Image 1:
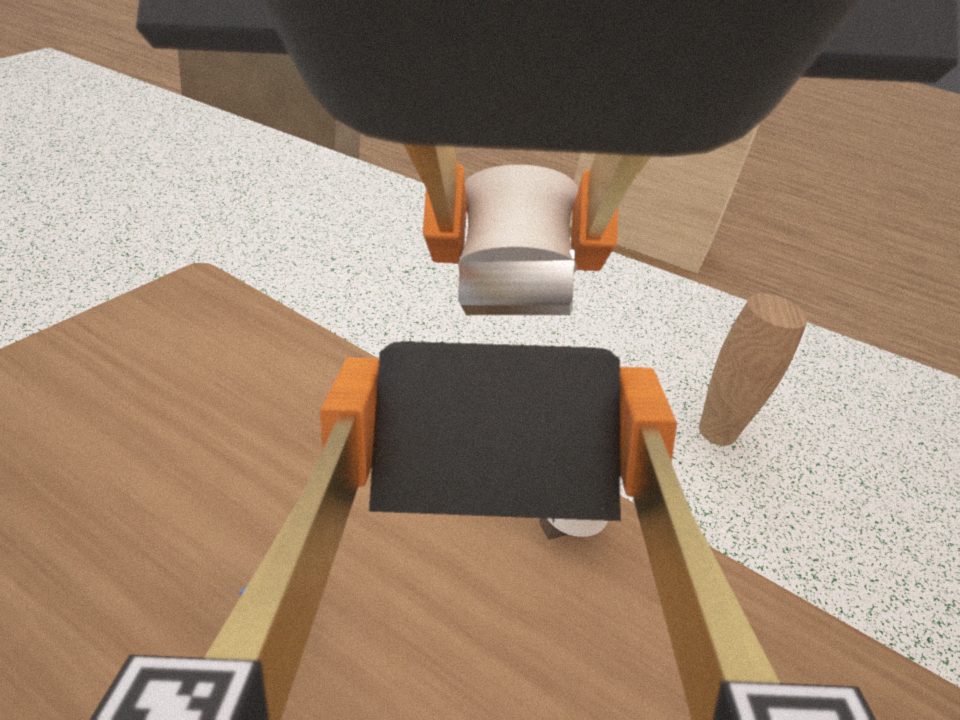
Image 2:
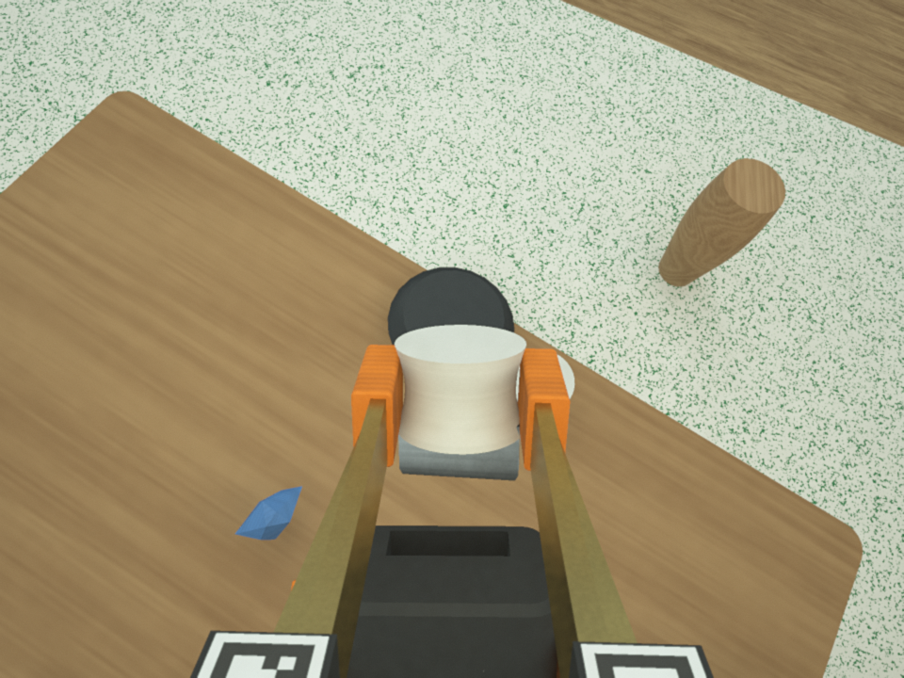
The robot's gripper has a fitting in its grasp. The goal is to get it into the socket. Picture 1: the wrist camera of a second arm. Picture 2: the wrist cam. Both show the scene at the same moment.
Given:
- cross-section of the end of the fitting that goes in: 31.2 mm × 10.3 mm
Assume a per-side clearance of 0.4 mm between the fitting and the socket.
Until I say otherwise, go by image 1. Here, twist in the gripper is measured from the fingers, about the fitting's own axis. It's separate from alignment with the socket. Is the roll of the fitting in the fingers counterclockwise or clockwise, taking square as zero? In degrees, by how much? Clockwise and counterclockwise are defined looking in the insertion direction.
Clockwise, 6.4°
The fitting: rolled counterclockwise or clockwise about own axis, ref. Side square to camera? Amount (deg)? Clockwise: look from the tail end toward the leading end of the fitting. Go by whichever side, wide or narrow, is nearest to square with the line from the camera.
Clockwise, 5.1°
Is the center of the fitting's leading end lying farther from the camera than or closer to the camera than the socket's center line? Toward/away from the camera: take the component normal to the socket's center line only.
Farther
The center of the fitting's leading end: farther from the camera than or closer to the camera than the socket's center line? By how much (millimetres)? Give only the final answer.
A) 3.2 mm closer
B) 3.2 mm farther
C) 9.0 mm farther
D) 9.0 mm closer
C
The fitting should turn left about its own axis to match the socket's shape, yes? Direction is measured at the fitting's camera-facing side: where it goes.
No
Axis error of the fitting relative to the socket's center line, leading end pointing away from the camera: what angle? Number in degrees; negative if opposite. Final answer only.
-1.1
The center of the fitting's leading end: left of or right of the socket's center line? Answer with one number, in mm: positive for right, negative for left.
3.0
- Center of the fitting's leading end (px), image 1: [516, 310]
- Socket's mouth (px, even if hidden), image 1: [503, 364]
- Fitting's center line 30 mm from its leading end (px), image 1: [519, 209]
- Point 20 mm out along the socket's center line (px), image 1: [505, 290]
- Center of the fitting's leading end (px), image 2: [460, 468]
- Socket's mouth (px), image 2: [448, 543]
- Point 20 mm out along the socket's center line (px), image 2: [447, 475]
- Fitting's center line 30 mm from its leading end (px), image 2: [460, 363]
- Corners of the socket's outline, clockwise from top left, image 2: [390, 530], [508, 531], [510, 556], [385, 555]
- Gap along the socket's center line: 17.1 mm
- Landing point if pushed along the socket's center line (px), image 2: [460, 523]
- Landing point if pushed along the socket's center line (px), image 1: [514, 371]
